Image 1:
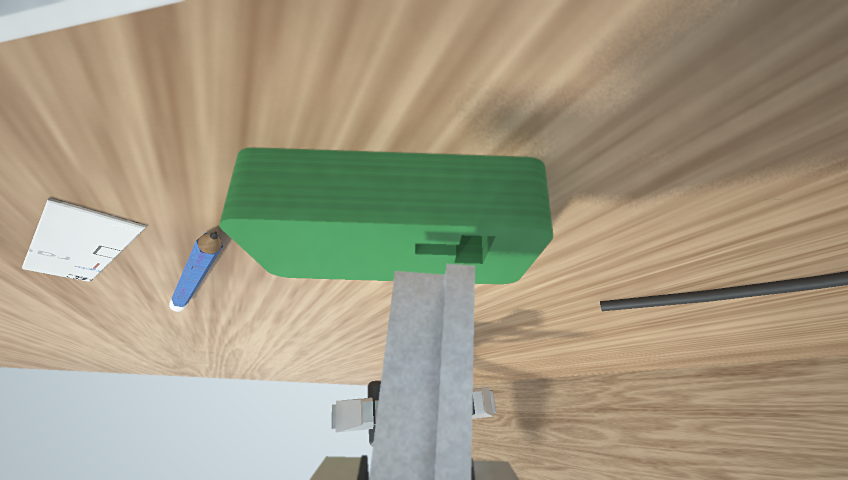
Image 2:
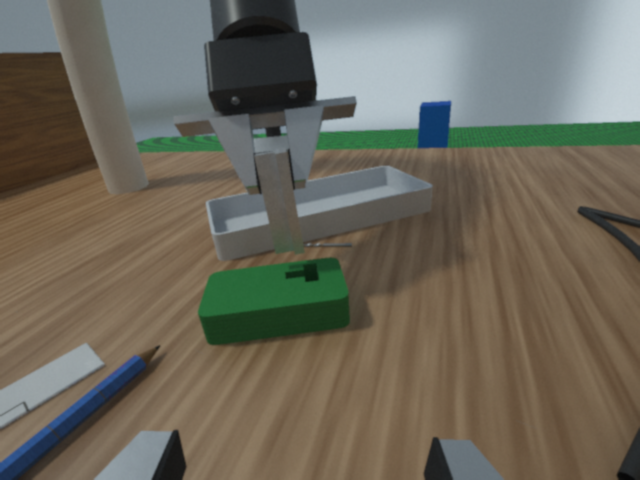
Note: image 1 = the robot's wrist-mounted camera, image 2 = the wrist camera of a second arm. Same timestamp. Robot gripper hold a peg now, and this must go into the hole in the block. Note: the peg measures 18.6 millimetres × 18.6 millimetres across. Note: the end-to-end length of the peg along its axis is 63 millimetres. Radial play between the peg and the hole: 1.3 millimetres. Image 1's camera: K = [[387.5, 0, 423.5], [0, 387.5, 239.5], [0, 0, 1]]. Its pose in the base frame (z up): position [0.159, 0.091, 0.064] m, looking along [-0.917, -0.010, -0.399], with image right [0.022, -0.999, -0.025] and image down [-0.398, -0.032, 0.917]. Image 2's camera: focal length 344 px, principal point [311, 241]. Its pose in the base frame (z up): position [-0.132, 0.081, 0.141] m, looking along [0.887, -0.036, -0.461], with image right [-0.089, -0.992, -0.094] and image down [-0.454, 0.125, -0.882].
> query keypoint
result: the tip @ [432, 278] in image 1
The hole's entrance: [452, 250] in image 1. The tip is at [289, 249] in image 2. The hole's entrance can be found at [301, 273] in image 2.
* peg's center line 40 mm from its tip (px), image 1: [419, 463]
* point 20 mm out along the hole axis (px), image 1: [452, 319]
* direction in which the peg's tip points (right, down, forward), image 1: [0.08, -0.88, 0.47]
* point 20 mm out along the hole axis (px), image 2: [298, 246]
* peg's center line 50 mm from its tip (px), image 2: [274, 175]
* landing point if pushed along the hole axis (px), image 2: [292, 265]
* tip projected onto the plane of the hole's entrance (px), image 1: [433, 233]
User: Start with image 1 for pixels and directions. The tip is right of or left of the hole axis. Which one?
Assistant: left
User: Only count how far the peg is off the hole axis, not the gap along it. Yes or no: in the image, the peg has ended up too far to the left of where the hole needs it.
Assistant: Yes
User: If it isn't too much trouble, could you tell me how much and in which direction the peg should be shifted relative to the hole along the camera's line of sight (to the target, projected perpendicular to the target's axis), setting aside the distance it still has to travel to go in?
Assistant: 11.5 mm away from the camera
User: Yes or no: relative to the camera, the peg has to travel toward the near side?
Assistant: No
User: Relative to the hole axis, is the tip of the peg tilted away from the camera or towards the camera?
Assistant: away
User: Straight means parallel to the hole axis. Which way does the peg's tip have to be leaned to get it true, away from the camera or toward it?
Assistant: Toward
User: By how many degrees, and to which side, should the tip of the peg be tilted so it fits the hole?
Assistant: 3° to the left
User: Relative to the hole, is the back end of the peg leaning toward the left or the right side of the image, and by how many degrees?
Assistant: Toward the left side, 3 degrees
